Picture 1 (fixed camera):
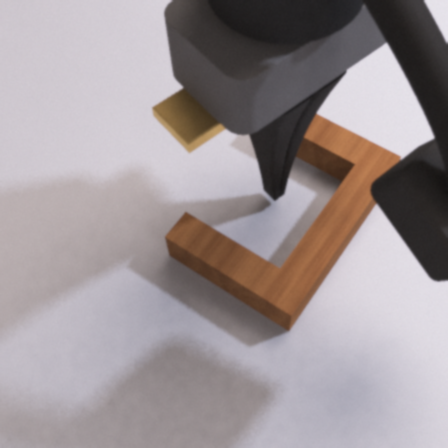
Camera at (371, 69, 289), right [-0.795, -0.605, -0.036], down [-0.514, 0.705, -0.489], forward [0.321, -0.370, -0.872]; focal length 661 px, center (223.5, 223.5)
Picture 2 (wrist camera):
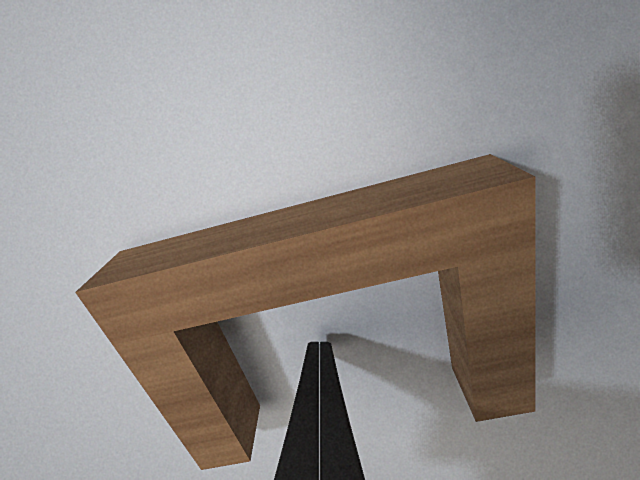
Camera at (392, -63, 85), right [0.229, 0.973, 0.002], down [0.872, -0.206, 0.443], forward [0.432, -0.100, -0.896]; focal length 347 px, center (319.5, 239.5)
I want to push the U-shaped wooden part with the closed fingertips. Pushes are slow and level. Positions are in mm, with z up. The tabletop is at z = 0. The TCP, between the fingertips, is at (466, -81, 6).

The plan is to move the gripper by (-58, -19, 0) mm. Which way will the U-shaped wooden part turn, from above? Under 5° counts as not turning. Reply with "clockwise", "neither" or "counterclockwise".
clockwise
